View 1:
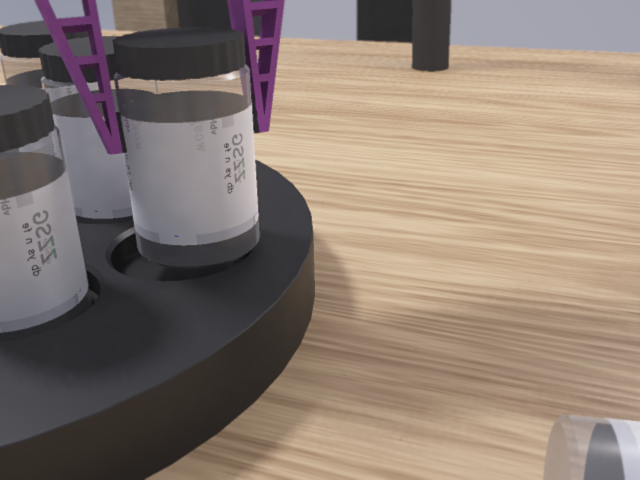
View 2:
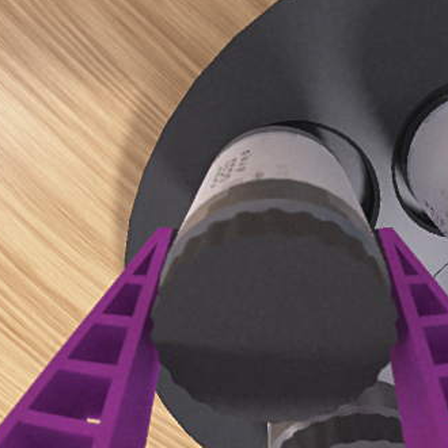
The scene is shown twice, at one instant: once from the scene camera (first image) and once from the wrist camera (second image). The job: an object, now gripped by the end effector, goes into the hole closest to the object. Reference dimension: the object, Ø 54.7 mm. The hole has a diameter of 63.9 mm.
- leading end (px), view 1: (199, 243)
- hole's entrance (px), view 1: (181, 245)
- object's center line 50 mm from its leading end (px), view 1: (188, 136)
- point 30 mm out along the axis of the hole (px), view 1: (174, 183)
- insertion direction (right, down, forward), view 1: [0.02, 0.90, 0.44]
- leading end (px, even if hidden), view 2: (276, 194)
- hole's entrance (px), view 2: (295, 205)
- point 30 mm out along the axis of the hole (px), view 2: (298, 236)
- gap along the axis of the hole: 2 mm
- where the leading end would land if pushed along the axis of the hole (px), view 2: (276, 192)
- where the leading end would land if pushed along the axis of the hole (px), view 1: (199, 246)

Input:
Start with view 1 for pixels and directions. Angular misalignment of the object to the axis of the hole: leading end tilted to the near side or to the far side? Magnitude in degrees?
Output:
near side, 1°

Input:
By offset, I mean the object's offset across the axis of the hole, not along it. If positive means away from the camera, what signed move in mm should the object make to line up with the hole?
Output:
+4 mm

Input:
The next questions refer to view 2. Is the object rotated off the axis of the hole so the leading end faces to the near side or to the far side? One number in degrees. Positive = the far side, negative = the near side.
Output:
-1

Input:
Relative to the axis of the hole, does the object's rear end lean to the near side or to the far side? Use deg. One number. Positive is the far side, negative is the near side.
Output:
+1
